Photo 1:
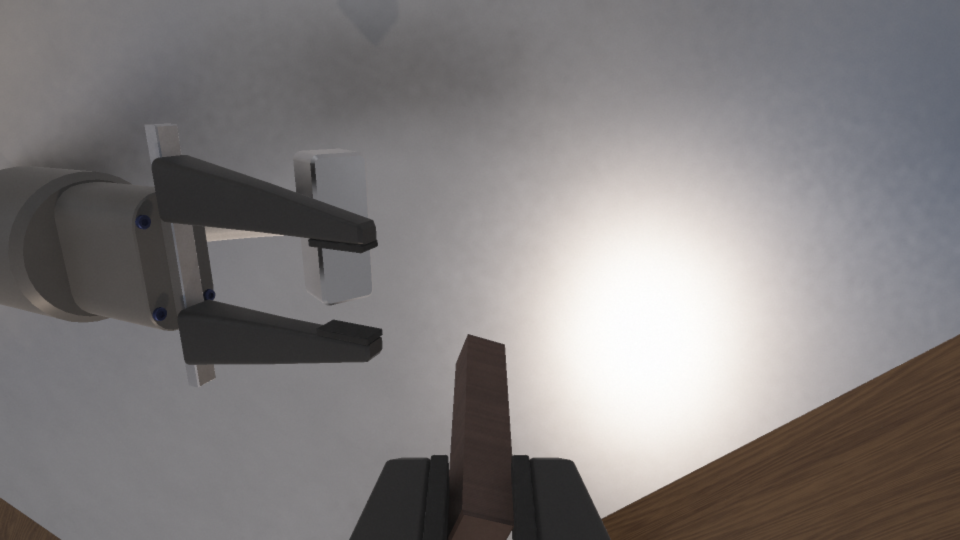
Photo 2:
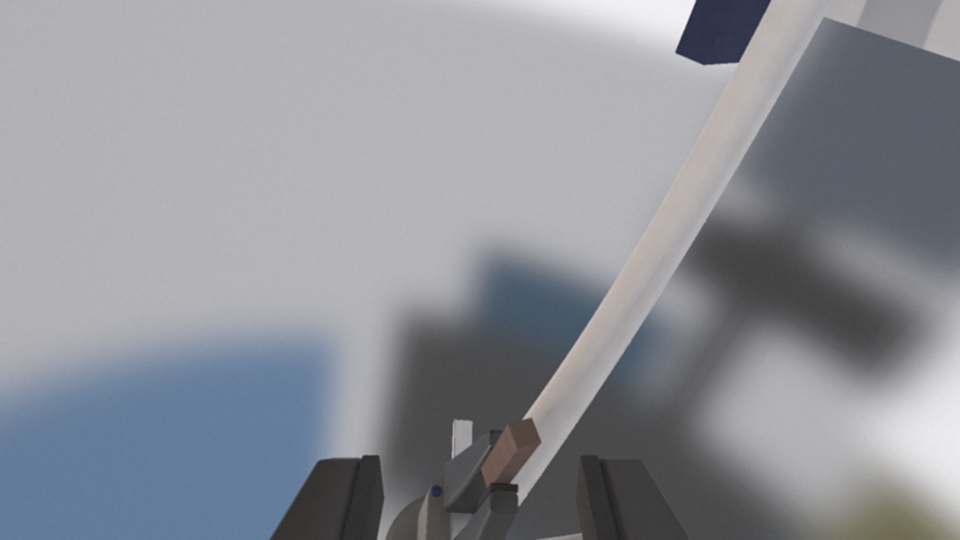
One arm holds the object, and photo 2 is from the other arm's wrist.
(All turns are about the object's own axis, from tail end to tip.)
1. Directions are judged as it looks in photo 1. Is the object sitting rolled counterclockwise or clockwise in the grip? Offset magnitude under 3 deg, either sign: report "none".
Clockwise

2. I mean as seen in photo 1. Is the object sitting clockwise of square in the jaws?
Yes

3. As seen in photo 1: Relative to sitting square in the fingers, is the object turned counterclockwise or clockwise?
Clockwise

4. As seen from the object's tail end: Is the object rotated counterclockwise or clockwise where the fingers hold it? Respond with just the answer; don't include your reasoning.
Clockwise

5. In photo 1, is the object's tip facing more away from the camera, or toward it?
Away
